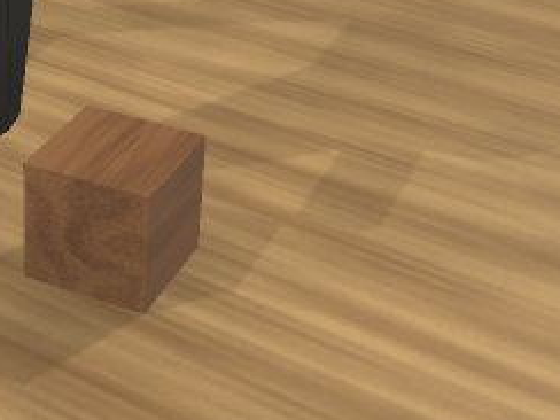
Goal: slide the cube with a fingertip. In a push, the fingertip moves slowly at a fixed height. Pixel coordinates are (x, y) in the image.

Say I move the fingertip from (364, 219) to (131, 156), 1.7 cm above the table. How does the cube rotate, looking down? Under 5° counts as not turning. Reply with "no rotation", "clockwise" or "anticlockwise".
anticlockwise
